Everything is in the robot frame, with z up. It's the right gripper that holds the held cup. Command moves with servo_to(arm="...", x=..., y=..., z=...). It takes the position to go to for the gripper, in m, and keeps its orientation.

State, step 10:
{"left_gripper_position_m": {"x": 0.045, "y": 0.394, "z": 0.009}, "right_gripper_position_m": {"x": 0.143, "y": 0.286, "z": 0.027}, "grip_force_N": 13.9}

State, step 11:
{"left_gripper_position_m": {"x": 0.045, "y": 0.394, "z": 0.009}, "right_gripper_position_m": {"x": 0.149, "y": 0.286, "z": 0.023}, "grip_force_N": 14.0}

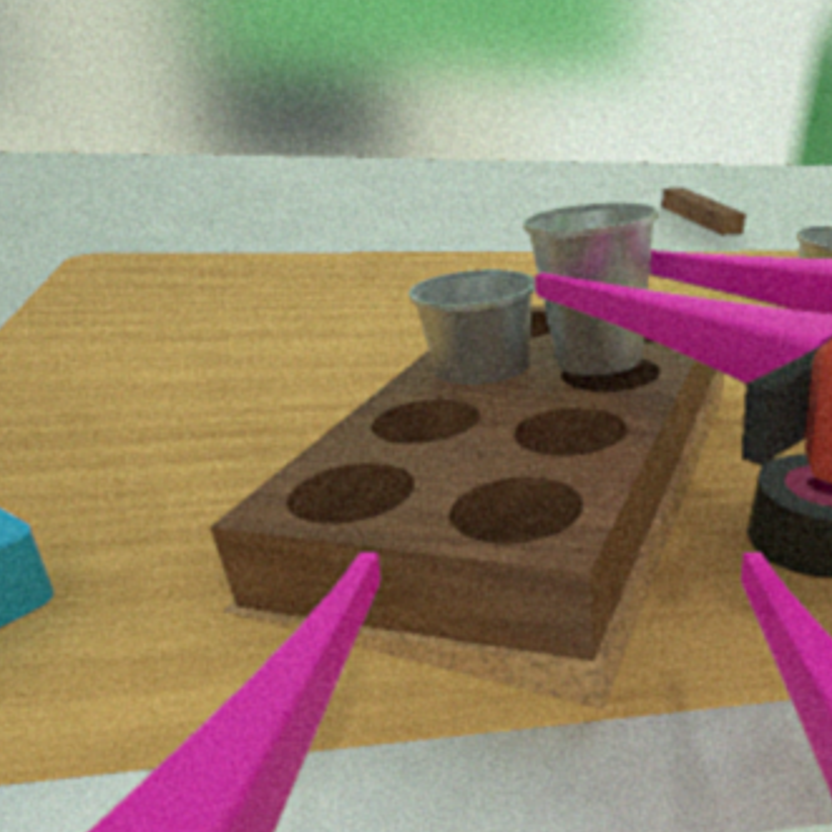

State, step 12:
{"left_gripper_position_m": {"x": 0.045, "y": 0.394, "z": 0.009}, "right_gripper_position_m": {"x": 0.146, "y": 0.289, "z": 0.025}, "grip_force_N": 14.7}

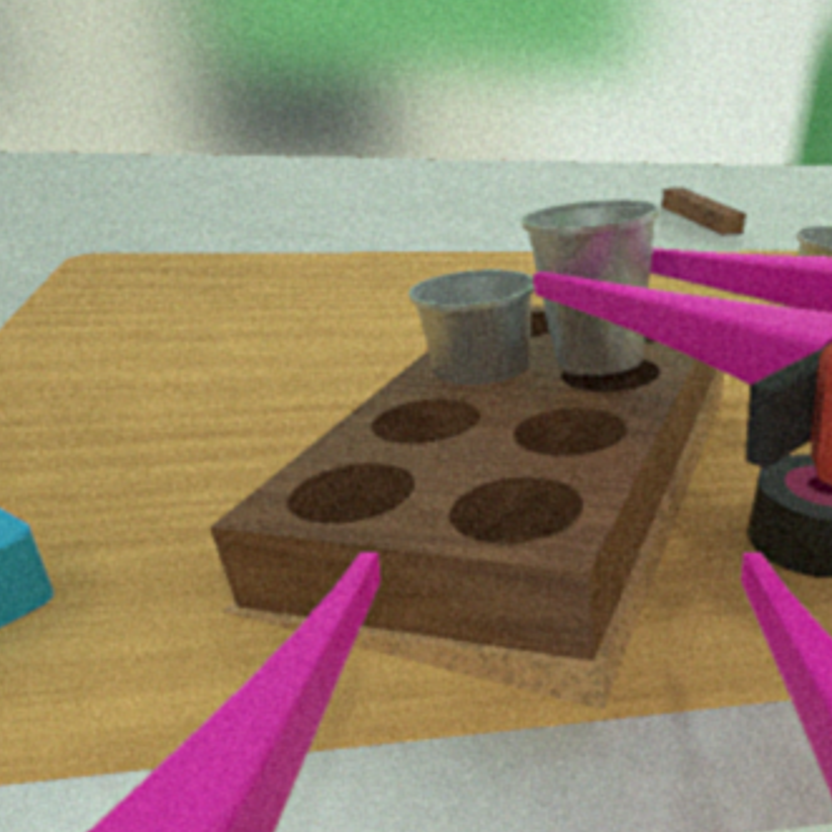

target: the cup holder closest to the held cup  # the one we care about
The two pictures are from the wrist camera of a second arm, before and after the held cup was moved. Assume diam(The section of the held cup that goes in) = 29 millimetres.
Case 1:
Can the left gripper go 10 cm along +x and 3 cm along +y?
servo_to(arm="left", x=0.145, y=0.424, z=0.009)
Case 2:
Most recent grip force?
14.7 N
